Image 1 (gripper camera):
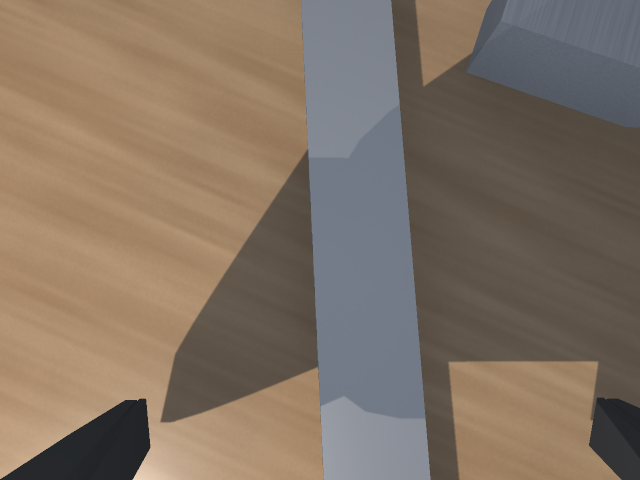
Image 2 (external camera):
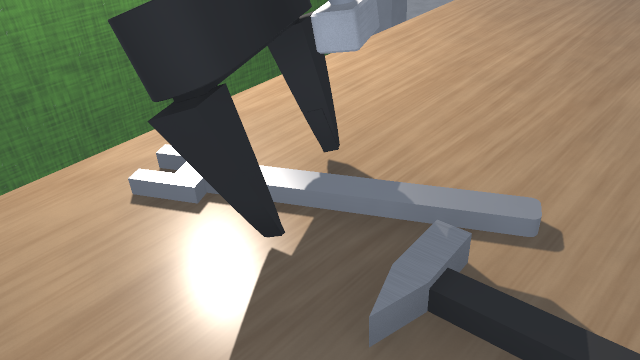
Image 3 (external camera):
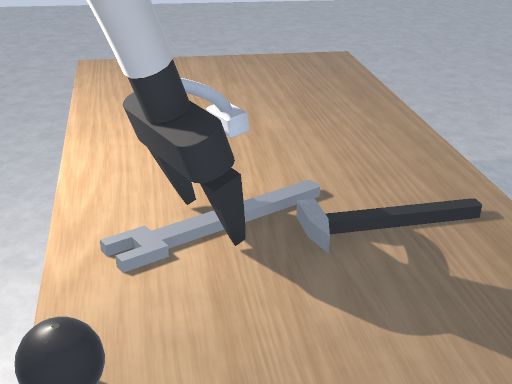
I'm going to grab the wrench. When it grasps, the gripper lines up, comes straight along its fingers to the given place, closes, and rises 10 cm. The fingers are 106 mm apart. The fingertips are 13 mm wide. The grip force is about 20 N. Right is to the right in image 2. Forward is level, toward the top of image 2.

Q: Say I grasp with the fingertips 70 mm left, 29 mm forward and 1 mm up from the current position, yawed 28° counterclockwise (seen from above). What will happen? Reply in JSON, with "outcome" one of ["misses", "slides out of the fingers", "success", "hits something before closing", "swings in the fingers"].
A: {"outcome": "slides out of the fingers"}
